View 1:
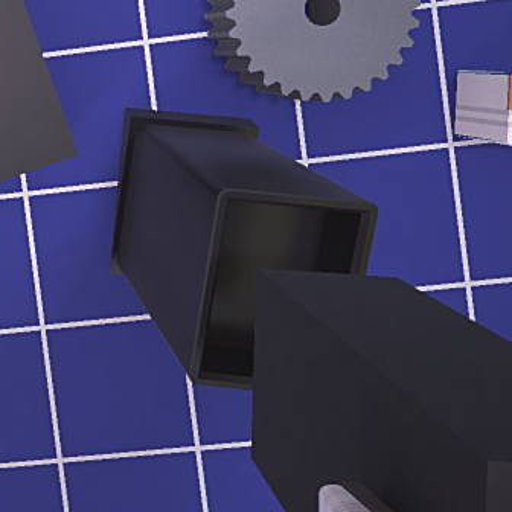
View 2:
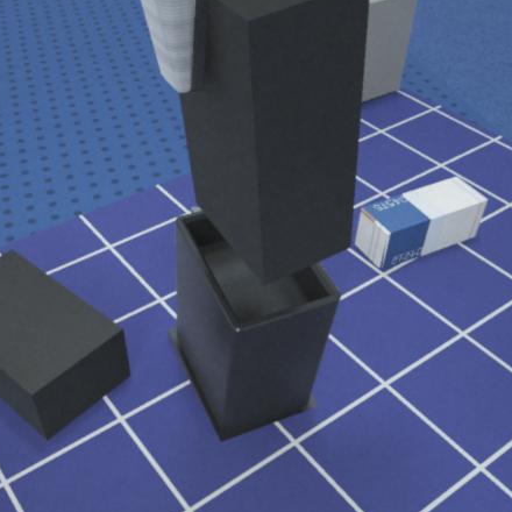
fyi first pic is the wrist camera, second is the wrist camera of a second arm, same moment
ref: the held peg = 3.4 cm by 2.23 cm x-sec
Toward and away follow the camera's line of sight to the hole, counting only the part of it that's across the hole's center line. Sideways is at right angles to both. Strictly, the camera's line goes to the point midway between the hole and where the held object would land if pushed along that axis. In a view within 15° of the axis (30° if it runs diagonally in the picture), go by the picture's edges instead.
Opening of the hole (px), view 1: (282, 297)
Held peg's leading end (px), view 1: (322, 369)
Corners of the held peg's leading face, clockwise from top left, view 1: (256, 268), (397, 277), (390, 472), (250, 457)
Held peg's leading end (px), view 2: (269, 224)
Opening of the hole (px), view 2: (255, 255)
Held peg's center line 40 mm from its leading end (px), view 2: (261, 61)
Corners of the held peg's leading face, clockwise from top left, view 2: (196, 203), (273, 172), (350, 247), (264, 286)
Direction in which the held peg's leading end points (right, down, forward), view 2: [0.10, 0.65, 0.75]
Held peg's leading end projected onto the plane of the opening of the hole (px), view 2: (262, 269)
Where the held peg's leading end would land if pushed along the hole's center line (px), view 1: (276, 321)
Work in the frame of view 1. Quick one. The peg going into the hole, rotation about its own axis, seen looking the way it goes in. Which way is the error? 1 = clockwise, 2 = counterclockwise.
2
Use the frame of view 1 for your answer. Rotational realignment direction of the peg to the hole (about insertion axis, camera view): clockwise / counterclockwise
clockwise
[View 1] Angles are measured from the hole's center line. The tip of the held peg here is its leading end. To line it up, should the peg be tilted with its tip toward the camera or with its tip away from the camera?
Tilt it 9.0° with its tip toward the camera.
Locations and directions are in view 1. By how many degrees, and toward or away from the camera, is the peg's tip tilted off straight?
9.0 degrees, away from the camera.
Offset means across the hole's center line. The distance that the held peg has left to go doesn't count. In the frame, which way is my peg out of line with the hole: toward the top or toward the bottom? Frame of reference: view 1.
bottom
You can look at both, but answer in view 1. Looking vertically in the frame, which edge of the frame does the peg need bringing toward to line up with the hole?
The top edge
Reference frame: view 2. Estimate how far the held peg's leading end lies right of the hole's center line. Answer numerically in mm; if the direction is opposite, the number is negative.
2.5
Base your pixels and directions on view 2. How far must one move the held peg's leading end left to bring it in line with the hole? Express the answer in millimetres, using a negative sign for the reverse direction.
2.5
